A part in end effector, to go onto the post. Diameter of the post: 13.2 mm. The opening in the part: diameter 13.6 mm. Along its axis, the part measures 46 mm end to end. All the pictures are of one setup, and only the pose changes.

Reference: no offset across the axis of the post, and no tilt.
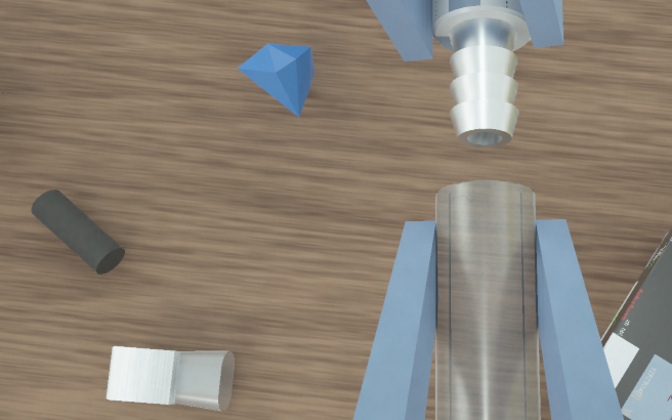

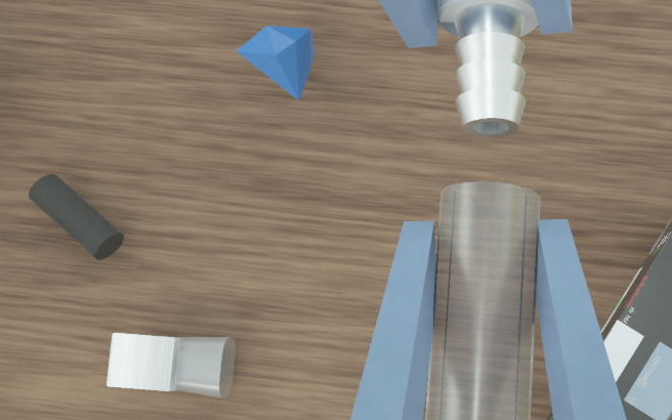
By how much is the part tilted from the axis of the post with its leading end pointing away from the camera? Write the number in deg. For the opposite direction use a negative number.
0

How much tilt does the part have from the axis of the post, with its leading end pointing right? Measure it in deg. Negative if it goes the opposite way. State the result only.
4

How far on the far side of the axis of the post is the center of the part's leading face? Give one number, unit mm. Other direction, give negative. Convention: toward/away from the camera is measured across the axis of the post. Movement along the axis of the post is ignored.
3.7
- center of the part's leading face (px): (490, 195)

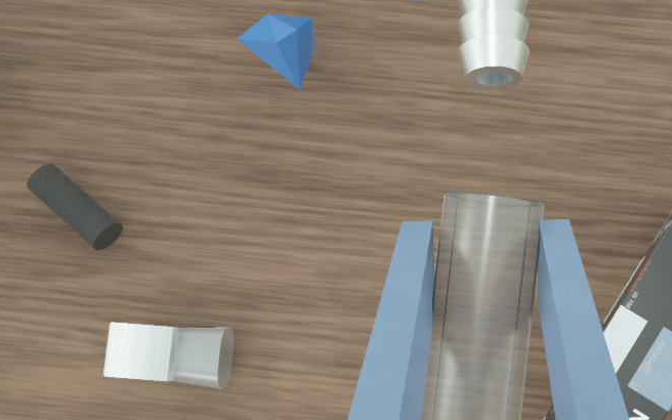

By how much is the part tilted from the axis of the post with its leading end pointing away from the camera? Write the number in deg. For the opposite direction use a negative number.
-11

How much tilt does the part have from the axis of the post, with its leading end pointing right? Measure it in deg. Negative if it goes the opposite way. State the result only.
7

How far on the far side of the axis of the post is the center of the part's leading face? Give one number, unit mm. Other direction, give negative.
6.3
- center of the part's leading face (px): (494, 199)

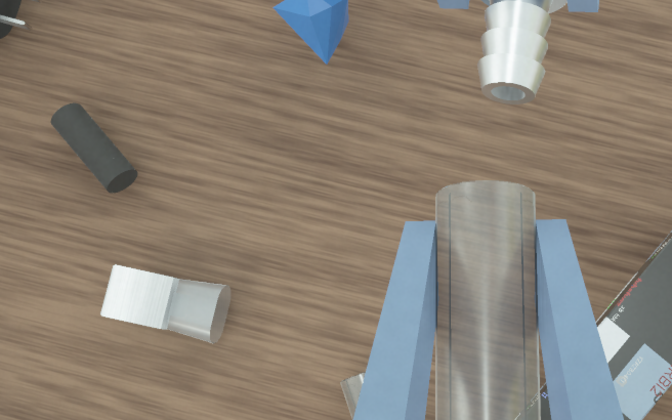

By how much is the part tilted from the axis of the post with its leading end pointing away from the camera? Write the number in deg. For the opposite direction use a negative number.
1

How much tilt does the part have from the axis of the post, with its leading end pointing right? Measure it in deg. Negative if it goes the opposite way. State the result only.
-8

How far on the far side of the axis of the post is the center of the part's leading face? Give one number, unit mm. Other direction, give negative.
-0.8
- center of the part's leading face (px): (485, 195)

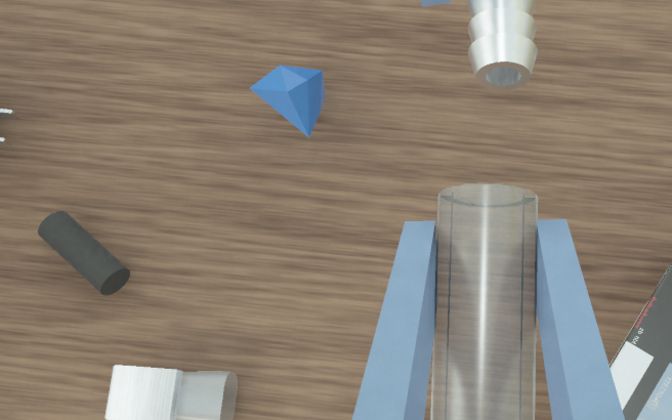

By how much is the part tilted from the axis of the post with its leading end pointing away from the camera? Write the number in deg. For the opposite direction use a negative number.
-8

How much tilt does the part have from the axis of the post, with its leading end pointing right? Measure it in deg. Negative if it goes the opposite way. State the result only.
2

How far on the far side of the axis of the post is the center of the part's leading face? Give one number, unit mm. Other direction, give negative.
5.2
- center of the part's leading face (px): (488, 195)

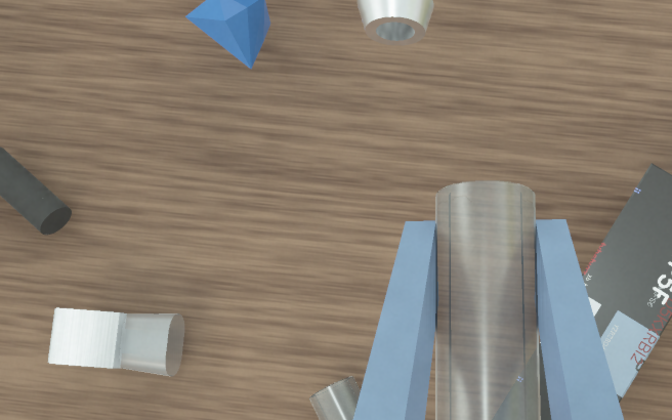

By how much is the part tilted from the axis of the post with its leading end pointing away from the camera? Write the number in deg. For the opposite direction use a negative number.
0

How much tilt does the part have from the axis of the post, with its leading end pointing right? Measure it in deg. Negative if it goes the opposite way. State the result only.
0

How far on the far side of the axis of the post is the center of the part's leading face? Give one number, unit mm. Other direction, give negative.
17.2
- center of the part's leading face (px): (485, 195)

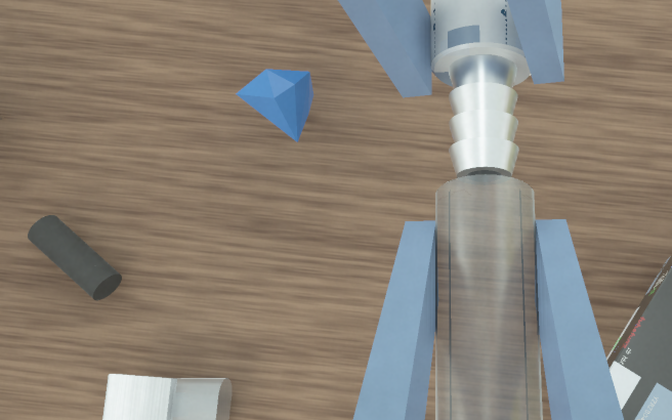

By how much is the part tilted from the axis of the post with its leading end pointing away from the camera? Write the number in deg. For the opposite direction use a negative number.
5

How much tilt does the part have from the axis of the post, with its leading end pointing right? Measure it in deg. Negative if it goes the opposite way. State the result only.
0

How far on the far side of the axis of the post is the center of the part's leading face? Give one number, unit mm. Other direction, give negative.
2.1
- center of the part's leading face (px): (484, 194)
